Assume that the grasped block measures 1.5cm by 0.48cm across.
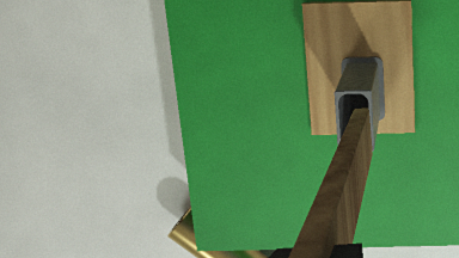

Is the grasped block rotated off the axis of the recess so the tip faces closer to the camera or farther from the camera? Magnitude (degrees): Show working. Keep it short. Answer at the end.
If it were straight, the grasped block would be seen about 25° from end-on
It's seen about 18° from end-on
Its back end leans 25 - 18 = 7° closer to the camera, so its tip points farther from the camera
So: farther, 7°

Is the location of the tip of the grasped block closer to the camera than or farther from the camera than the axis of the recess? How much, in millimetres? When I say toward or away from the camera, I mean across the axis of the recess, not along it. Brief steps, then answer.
Tip at (363, 132), recess at (354, 121)
Gap along the axis ≈ 19.7 mm
Pushed straight in, it lands at (368, 107)
Its miss has a component of 17.1 px closer to the camera
Scale that way ≈ 2.71 px/mm
Offset = 17.1 / 2.71 = 6.3 mm
So: closer, 6.3 mm

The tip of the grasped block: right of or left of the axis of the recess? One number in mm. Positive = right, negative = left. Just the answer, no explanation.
3.6

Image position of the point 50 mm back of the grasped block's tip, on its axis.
(340, 202)

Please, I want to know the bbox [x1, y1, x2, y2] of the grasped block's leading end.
[353, 107, 372, 156]

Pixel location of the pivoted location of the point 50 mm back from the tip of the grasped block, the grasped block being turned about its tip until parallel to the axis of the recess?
(340, 232)

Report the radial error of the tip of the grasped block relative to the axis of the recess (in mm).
7.2 mm
